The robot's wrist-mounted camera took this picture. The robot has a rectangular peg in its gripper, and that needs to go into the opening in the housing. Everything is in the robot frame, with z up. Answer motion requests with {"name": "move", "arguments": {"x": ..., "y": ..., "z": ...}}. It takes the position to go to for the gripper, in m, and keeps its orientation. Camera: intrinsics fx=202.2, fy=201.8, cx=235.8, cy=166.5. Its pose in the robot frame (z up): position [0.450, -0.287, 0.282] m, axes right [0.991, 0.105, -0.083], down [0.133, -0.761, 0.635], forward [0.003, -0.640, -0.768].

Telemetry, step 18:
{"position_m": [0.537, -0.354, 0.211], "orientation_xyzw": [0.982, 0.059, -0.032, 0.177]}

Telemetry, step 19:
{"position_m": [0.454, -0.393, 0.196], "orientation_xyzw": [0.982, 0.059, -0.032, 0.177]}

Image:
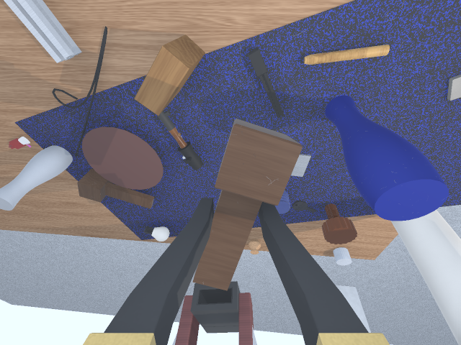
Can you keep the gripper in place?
{"name": "move", "arguments": {"x": 0.454, "y": -0.393, "z": 0.196}}

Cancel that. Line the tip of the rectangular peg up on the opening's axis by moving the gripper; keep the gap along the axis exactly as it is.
{"name": "move", "arguments": {"x": 0.454, "y": -0.393, "z": 0.198}}

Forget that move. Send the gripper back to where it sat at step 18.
{"name": "move", "arguments": {"x": 0.537, "y": -0.354, "z": 0.211}}
